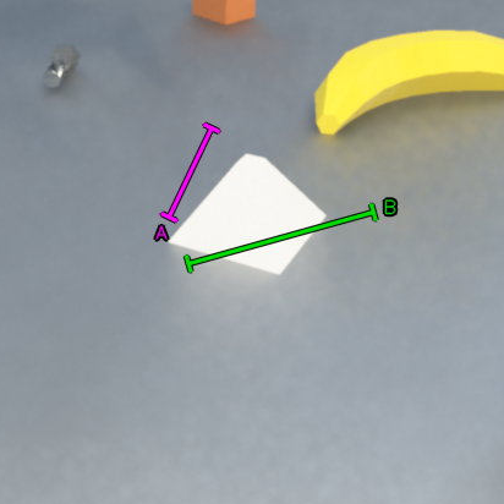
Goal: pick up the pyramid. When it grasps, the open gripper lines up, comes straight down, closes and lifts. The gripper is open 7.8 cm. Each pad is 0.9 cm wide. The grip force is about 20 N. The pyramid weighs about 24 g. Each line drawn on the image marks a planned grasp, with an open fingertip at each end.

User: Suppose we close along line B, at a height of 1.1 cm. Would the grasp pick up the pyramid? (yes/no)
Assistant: no
